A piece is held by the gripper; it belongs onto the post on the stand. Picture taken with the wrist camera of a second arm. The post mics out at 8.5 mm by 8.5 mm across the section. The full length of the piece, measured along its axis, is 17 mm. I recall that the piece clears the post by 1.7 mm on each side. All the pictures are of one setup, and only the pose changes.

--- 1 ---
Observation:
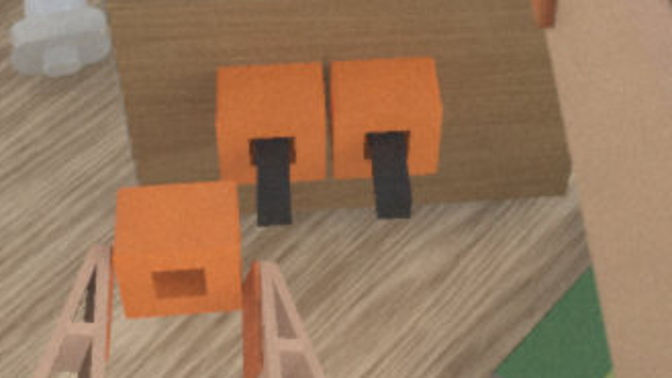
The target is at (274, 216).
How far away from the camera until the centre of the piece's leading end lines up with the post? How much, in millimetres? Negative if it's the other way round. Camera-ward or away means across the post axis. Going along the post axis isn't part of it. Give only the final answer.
3
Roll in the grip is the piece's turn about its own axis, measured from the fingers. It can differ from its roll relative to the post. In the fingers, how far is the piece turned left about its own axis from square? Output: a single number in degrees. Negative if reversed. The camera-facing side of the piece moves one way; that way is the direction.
18
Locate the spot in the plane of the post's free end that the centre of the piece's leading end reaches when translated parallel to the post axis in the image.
(181, 211)

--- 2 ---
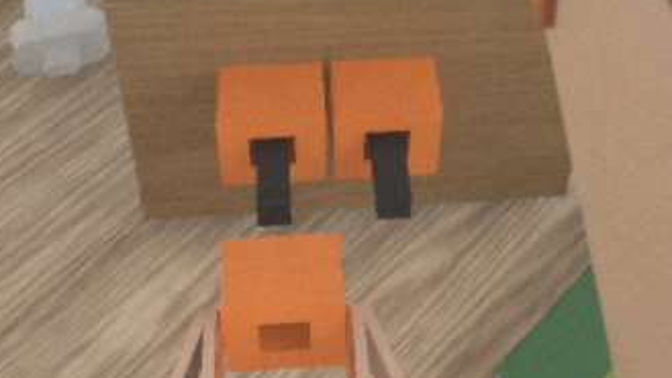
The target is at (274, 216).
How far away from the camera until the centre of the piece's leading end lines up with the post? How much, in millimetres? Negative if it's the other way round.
-5
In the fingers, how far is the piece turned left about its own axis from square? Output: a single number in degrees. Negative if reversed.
2
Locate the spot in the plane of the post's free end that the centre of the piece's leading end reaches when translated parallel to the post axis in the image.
(281, 226)

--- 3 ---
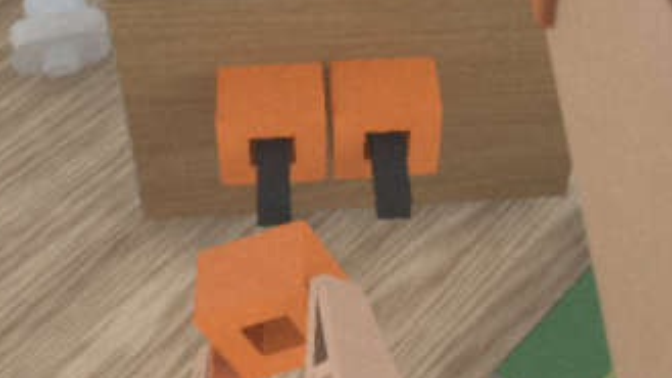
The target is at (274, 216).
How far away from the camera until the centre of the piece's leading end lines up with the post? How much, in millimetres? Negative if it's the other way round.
0
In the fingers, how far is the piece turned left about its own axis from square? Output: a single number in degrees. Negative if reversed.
-26
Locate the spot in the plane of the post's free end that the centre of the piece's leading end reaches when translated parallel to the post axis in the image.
(274, 215)

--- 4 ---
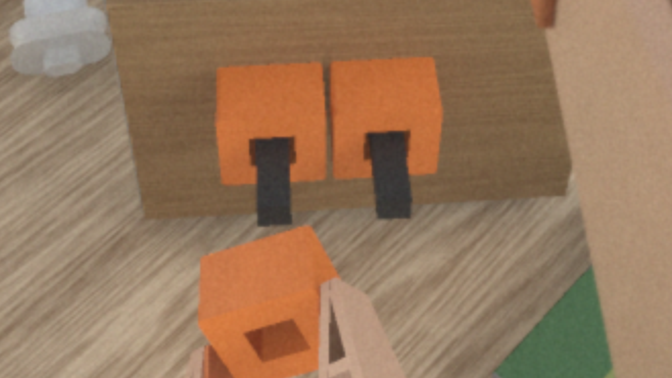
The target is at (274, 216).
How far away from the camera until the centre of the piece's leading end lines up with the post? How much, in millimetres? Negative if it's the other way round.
-3
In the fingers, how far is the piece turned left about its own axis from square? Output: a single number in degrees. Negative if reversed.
-22
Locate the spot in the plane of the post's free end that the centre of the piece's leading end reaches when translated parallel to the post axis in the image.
(274, 222)

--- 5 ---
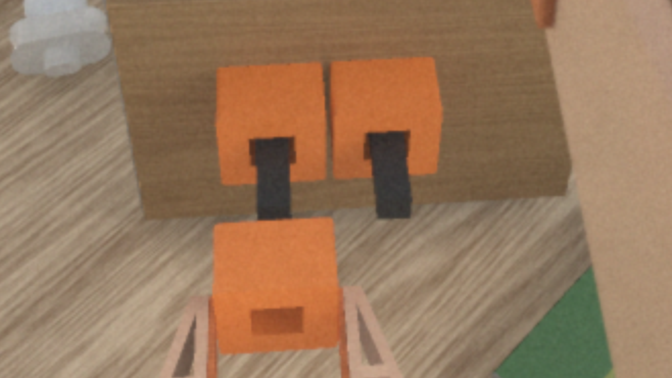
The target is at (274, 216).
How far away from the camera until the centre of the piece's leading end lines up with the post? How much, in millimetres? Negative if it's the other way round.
0
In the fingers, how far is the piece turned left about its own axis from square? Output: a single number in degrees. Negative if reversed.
0
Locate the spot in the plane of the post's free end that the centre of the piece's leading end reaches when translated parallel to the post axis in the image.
(274, 216)

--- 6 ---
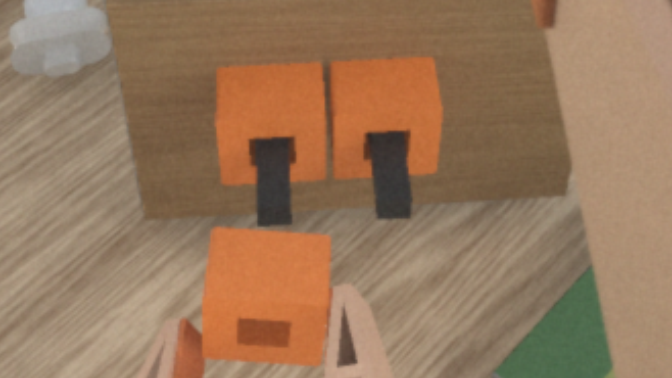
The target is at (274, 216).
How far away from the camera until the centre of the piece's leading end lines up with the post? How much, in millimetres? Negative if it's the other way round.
0
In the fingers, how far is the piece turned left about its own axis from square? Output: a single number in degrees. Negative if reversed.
-28
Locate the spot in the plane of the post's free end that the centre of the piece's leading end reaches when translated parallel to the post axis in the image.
(268, 217)

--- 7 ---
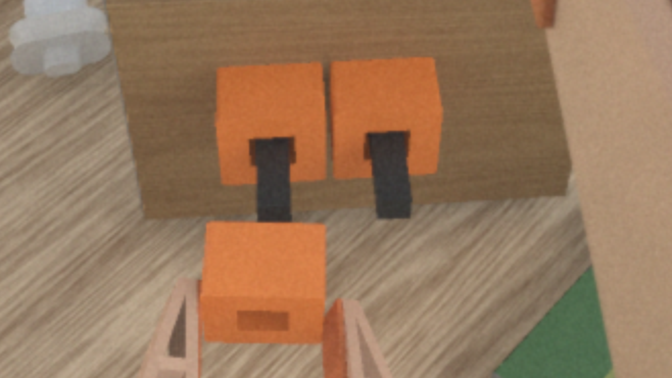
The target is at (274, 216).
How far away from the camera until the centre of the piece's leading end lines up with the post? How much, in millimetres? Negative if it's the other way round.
0
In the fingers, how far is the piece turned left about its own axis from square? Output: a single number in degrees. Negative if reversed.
19
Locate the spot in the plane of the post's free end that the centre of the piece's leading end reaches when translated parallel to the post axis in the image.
(265, 217)

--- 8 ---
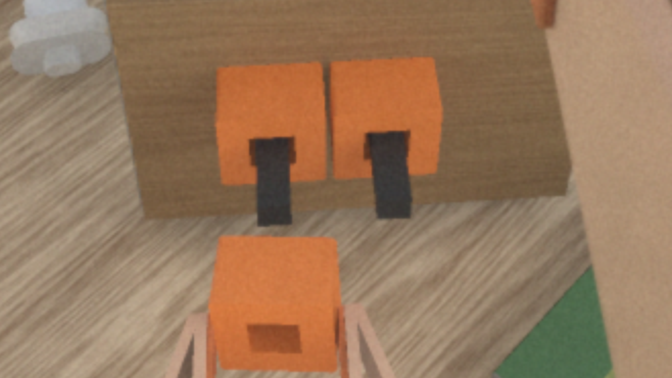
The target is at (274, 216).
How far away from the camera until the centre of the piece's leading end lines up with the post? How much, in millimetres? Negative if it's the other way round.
-4
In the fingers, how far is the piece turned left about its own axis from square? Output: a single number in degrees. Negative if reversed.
3
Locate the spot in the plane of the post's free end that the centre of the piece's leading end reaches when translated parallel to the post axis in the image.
(280, 225)
